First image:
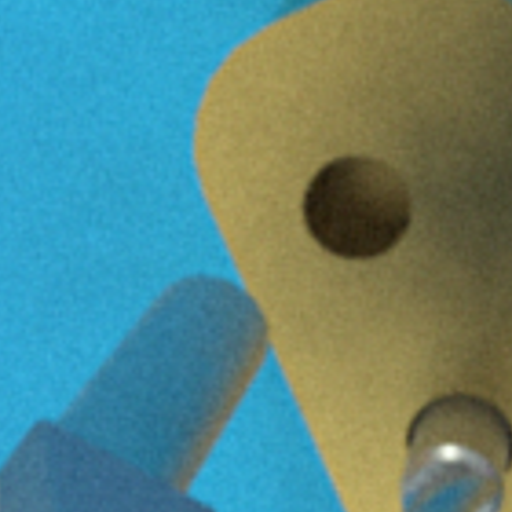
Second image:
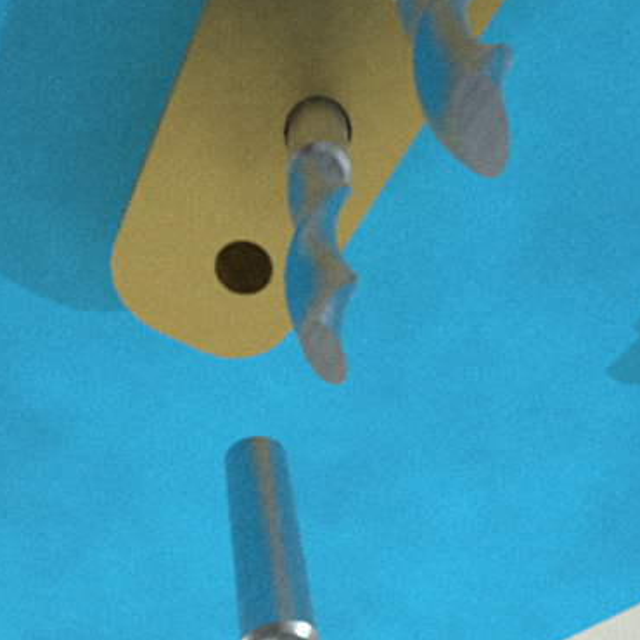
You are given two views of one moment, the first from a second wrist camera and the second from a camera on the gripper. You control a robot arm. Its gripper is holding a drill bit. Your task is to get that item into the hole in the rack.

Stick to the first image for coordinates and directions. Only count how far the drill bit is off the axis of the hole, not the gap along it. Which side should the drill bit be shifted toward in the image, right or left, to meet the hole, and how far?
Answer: Right, 4.8 mm

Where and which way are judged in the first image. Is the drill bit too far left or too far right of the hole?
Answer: left

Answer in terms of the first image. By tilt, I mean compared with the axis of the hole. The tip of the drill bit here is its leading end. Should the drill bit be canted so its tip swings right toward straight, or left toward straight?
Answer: Left

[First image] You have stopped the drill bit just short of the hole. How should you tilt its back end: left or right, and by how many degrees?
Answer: Right, 3°

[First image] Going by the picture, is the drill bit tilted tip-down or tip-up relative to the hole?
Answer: tip-up

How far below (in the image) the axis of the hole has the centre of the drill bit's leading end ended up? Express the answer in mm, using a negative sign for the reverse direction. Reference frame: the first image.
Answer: 1.1

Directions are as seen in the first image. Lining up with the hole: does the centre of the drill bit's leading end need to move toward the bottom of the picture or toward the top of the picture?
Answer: Up
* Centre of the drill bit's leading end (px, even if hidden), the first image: (210, 328)
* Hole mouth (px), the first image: (356, 208)
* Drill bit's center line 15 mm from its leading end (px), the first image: (150, 415)
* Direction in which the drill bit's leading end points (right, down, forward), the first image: [0.38, -0.35, 0.85]
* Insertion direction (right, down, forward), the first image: [0.35, -0.24, 0.91]
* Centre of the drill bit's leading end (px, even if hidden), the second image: (255, 456)
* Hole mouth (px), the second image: (243, 268)
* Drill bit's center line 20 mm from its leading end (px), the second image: (269, 564)
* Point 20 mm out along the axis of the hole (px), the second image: (237, 337)
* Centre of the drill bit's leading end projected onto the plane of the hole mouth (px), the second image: (265, 286)
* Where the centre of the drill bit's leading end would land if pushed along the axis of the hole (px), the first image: (304, 215)

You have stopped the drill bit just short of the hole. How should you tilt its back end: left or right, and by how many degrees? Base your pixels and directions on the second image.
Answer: Left, 7°

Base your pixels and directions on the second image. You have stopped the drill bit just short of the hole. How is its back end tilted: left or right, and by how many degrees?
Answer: Right, 7°
